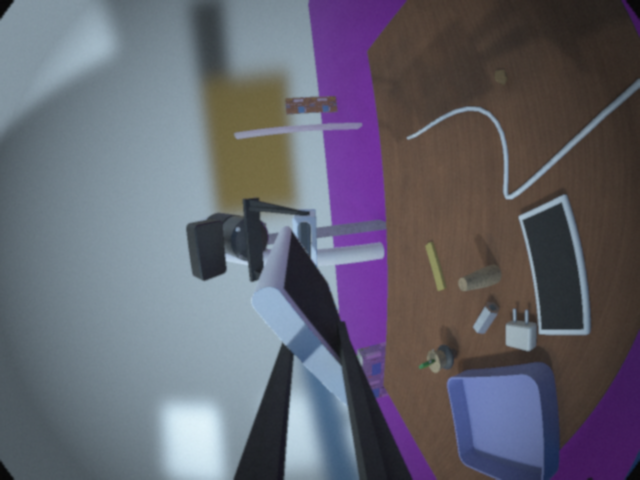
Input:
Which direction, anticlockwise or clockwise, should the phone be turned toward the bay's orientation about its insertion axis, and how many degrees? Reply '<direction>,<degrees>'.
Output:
clockwise,31

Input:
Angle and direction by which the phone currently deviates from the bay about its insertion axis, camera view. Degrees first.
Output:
31° counterclockwise

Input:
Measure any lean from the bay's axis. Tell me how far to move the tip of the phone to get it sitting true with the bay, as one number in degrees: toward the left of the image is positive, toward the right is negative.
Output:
-3°

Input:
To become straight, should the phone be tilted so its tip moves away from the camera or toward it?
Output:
It should be tilted so its tip moves toward the camera.

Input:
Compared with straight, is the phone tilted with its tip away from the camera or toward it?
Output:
It's tilted with its tip away from the camera.

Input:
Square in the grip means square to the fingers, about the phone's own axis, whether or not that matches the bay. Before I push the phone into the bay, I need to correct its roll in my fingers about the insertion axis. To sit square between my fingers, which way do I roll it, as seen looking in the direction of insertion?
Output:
Clockwise

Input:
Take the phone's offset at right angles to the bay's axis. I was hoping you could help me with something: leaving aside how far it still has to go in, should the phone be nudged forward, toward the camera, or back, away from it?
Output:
back

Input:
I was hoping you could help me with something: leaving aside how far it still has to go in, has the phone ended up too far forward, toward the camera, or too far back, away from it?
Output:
forward

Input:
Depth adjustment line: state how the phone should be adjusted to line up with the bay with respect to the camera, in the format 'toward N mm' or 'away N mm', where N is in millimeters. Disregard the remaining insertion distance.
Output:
away 3 mm
